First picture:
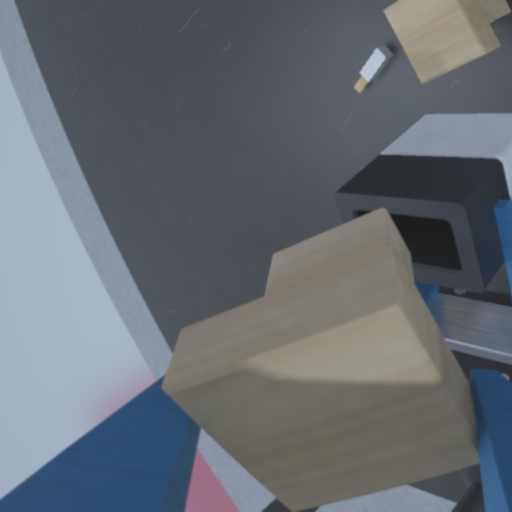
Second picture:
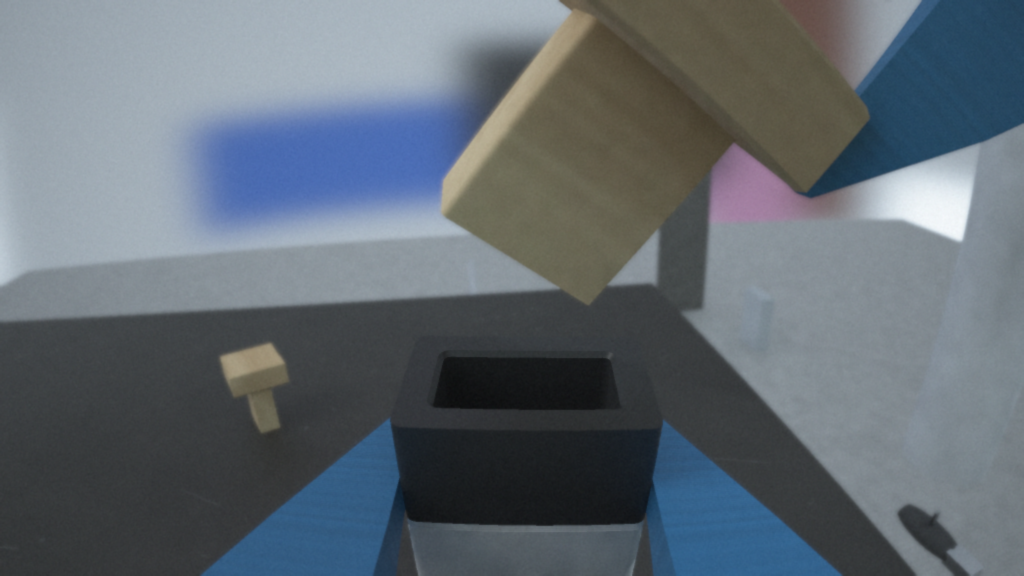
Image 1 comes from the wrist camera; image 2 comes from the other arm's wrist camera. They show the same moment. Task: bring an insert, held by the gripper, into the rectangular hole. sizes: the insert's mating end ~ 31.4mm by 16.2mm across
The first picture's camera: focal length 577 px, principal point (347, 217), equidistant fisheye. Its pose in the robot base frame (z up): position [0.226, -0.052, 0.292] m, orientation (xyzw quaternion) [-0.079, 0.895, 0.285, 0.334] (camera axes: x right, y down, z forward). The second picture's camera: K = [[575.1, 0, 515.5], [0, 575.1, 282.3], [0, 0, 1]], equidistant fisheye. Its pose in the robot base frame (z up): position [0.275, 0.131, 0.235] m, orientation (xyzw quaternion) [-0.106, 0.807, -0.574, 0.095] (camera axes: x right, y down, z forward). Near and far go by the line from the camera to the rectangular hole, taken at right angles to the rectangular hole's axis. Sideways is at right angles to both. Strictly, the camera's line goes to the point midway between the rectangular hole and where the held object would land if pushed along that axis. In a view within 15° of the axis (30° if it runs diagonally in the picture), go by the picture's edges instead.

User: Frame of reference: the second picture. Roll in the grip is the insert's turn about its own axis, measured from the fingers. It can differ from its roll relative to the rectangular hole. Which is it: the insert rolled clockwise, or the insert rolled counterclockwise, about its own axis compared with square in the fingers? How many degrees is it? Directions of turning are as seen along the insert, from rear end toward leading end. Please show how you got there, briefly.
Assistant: Across its leading end, its midline runs from (441, 195) to (582, 283)
Square in the fingers, that would run from (451, 184) to (581, 300)
So it's rolled about 29° counterclockwise
Final answer: Counterclockwise, 29 deg

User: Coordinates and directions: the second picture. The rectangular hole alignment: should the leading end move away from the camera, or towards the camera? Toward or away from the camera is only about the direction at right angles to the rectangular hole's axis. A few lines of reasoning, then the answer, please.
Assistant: The second picture: leading end at (515, 241), rectangular hole at (527, 378)
The first picture: leading end at (341, 255), rectangular hole at (406, 241)
Let g be the gap along the axis, d the offset away from the second picture's camera, and s the offset to the right in the second picture
s ≈ -2.0 mm
In the second picture it looks 24.1 mm out along the axis: 0.82 g + 0.57 d + 0.01 s = 24.1
In the first picture it looks 13.6 mm out along the axis: 0.78 g - 0.41 d - 0.47 s = 13.6
Solving: g = 21.9 mm, d = 10.8 mm
Final answer: Towards

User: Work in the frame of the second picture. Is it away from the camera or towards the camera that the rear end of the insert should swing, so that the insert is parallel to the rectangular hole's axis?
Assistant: Away

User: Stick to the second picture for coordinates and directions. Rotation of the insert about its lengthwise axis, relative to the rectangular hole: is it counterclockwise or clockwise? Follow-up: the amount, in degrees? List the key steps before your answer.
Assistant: Across its leading end, its midline runs from (441, 195) to (582, 283)
Matched to the rectangular hole, that would run from (443, 190) to (583, 289)
So it's rolled about 8° counterclockwise
Final answer: Counterclockwise, 8 deg

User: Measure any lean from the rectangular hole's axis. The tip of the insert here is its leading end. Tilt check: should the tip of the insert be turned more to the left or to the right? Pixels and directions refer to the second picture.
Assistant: right

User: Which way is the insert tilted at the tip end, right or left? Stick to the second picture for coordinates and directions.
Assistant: Left
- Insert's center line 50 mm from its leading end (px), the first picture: (334, 411)
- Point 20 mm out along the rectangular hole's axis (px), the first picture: (364, 285)
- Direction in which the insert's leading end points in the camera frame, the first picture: [0.02, -0.52, 0.86]
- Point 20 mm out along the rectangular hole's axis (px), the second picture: (527, 275)
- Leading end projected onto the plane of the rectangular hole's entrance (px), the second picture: (516, 346)
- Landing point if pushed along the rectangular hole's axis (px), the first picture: (389, 208)

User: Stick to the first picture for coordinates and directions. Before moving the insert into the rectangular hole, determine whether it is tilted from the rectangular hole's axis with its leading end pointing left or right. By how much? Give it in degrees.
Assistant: Left, 24 deg

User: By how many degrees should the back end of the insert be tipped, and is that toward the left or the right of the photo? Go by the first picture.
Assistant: 24°, toward the left.
